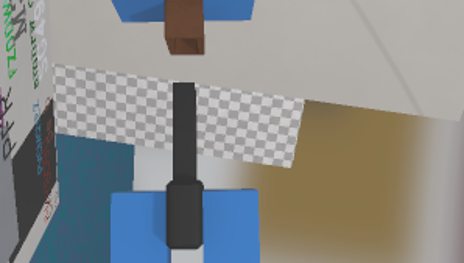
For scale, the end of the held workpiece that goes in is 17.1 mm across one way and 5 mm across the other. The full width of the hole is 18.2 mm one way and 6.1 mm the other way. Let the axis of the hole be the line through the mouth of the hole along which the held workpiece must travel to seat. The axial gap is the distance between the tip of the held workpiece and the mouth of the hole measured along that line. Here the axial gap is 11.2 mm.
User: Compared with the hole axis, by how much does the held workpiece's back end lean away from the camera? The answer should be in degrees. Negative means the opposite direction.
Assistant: 0
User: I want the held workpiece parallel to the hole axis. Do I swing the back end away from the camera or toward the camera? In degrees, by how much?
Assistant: 0°
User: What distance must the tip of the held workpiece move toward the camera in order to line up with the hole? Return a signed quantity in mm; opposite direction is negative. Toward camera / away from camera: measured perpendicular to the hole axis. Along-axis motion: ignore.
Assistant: -5.6
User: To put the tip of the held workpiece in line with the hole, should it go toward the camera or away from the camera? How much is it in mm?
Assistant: Away, 5.6 mm
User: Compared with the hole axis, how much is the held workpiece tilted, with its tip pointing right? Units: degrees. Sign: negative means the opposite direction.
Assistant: 0
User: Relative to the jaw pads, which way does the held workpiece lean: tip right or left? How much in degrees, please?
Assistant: 0°
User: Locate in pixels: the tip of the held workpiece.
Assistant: x=185, y=87
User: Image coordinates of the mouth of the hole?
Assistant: x=185, y=46
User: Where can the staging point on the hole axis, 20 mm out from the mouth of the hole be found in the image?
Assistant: x=186, y=125
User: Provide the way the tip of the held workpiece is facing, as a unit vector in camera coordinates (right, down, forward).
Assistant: [-0.02, -0.98, 0.19]
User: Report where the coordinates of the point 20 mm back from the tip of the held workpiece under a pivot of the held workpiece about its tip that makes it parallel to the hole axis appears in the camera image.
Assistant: x=185, y=171
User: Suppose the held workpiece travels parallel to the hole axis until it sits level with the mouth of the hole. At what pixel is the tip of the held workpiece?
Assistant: x=184, y=42
